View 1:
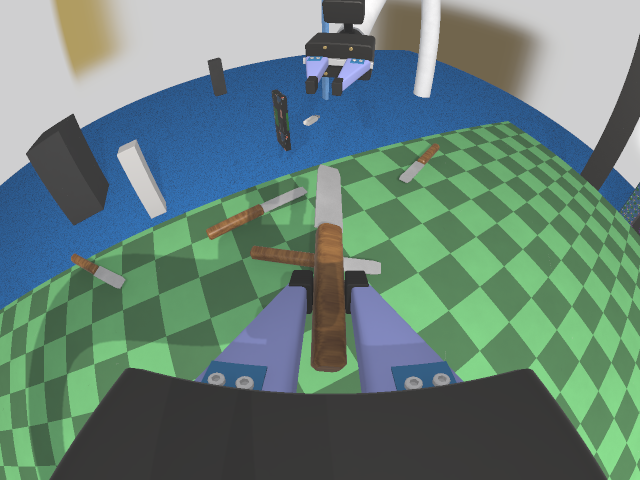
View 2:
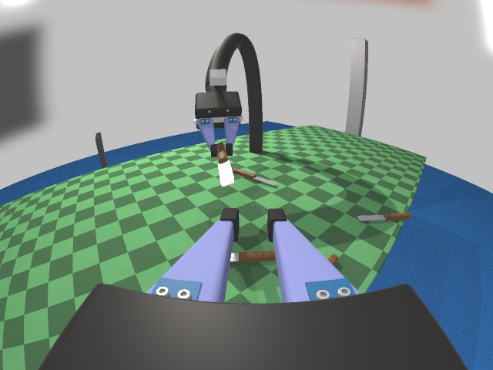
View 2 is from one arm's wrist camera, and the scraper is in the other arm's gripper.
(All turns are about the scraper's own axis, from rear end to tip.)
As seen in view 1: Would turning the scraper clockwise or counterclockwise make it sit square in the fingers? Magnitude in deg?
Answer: Counterclockwise, 19 degrees
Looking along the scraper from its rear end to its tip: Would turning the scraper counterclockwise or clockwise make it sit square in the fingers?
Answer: Counterclockwise
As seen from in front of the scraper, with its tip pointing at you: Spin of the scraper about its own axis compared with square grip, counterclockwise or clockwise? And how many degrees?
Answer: Counterclockwise, 19 degrees
